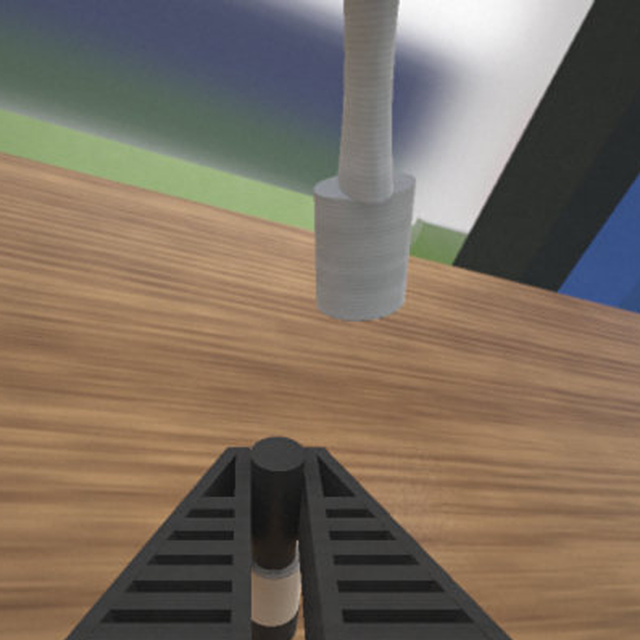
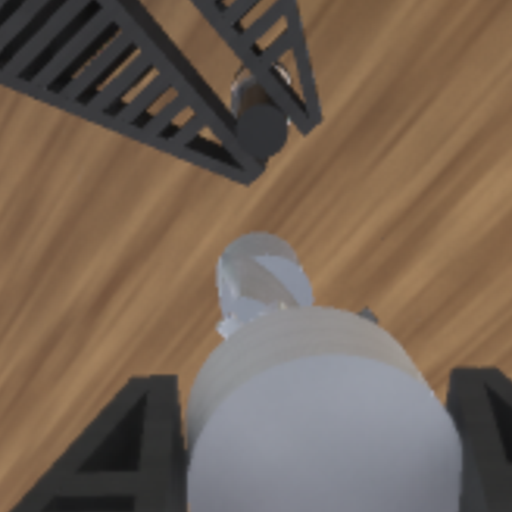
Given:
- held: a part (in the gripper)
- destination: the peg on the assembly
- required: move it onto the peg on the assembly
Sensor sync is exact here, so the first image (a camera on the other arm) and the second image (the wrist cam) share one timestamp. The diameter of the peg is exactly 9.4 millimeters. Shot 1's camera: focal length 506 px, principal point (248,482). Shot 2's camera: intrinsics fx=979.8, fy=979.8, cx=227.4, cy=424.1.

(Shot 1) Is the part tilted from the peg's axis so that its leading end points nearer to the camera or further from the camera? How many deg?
further, 1°
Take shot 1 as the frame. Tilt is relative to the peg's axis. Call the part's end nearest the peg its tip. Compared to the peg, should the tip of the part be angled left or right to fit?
Left.
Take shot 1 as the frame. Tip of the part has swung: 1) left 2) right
2
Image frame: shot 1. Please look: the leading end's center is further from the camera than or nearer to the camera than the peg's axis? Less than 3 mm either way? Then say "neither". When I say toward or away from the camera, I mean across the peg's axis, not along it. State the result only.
further
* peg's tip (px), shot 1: (278,453)
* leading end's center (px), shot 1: (359,302)
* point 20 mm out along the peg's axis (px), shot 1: (283,345)
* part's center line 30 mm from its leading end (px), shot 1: (368,68)
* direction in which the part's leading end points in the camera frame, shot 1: [0.11, 0.72, 0.68]
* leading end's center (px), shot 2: (258,273)
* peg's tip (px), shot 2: (261,131)
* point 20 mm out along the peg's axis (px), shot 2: (261,155)
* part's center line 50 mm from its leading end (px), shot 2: (289,372)
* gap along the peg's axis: 0.020 m
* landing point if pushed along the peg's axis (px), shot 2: (258,239)
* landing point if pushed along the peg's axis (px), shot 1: (343,405)
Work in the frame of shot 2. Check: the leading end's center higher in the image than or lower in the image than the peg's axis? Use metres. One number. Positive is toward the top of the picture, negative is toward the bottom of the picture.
-0.019
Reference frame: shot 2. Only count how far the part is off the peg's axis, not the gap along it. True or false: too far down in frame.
True
